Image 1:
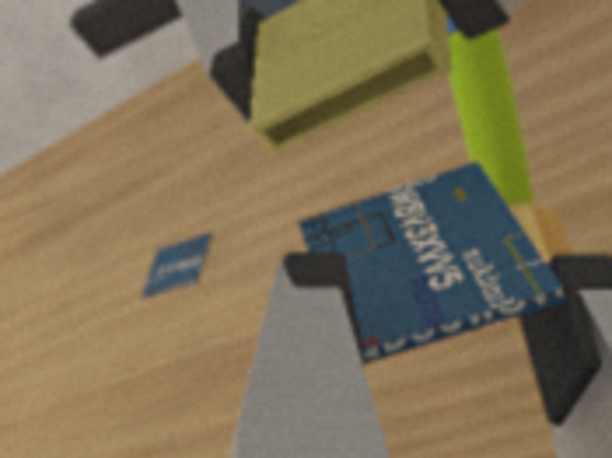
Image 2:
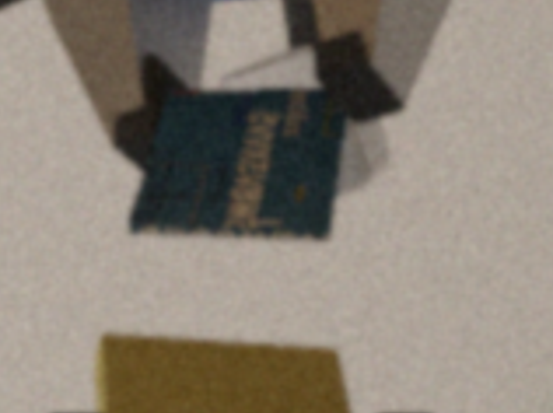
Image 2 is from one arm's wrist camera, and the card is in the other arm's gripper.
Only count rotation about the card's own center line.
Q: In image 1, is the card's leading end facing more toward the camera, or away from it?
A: Away
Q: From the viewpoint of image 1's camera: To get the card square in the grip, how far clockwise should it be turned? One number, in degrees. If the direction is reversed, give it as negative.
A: 23
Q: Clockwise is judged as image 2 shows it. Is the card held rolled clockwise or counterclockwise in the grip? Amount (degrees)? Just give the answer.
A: Clockwise, 23°
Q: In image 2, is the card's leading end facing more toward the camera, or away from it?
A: Toward
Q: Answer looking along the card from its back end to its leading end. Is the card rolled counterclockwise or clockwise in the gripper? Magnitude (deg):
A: Counterclockwise, 23°
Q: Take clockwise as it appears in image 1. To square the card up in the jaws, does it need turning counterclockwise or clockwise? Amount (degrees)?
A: Clockwise, 23°
